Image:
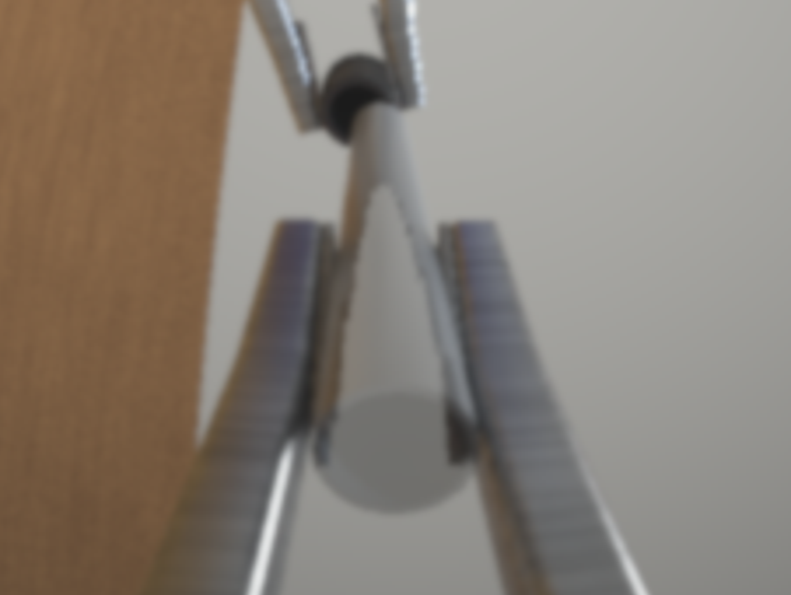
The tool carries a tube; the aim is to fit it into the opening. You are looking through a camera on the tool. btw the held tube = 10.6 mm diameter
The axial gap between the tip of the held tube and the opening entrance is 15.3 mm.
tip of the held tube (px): (380, 130)
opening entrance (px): (357, 112)
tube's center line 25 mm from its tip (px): (381, 159)
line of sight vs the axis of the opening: 10 degrees
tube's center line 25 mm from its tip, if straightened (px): (381, 159)
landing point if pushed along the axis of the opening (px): (379, 116)
